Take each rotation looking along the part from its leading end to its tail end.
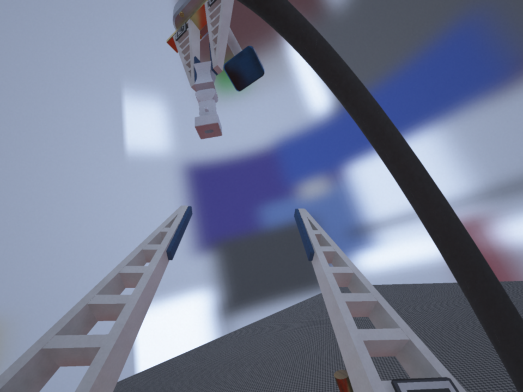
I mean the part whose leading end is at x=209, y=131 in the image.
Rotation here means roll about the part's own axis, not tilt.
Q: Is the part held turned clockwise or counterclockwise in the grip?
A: clockwise
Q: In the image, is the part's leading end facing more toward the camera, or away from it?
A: toward
